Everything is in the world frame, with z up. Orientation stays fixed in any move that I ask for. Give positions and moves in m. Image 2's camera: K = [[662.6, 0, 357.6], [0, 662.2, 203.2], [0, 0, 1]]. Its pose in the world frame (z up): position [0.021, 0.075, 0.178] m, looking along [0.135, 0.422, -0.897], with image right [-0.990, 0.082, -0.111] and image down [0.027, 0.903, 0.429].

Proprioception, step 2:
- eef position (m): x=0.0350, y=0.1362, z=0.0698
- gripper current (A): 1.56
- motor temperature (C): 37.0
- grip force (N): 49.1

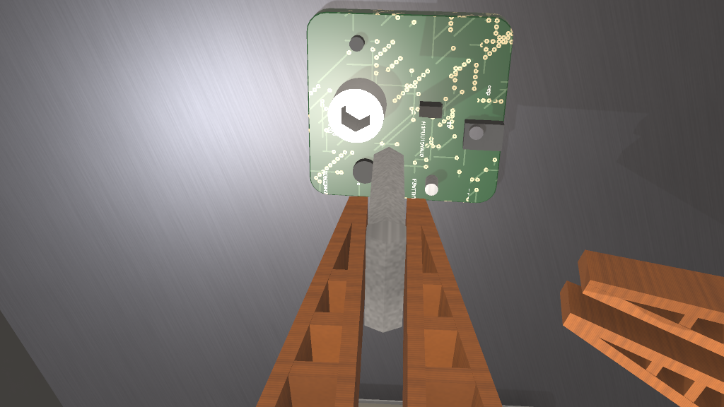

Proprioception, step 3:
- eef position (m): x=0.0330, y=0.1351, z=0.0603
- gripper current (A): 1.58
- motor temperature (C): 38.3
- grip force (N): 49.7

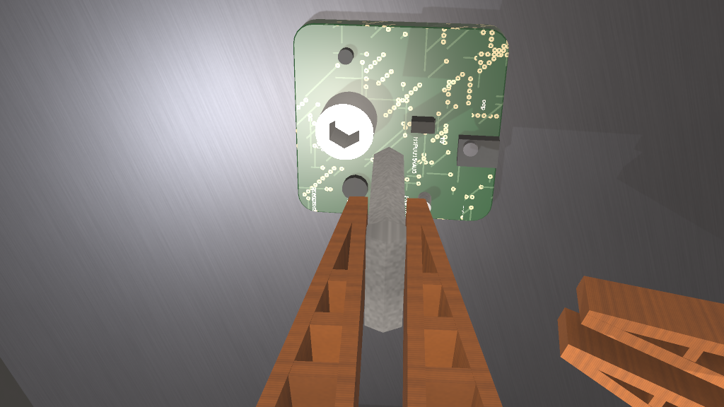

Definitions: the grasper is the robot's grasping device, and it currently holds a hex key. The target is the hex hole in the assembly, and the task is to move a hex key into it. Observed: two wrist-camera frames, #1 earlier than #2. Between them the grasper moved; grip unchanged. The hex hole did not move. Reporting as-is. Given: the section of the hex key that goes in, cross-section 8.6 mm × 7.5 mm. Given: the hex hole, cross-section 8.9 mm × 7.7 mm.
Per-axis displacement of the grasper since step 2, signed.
x=-0.0020, y=-0.0011, z=-0.0095

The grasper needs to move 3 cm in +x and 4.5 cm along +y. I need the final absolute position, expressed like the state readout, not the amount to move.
x=0.0630, y=0.1801, z=0.0603

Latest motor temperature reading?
38.3 C
